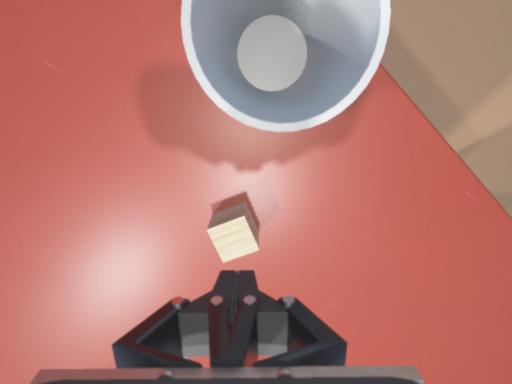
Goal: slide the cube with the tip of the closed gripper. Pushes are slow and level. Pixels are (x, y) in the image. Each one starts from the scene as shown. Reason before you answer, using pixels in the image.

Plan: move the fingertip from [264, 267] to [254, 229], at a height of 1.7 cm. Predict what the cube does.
Center of mass: [234, 231]
Looking along the push, its line passes 1.6 cm right of the center of mass.
Pushing on the right turns it counterclockwise.
Answer: It slides, and turns counterclockwise by about 25° (seen from above).

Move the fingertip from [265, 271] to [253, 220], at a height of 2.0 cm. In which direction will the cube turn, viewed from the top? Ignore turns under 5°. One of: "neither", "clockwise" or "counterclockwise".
Center of mass: [234, 231]
Looking along the push, its line passes 1.7 cm right of the center of mass.
Pushing on the right turns it counterclockwise.
Answer: counterclockwise
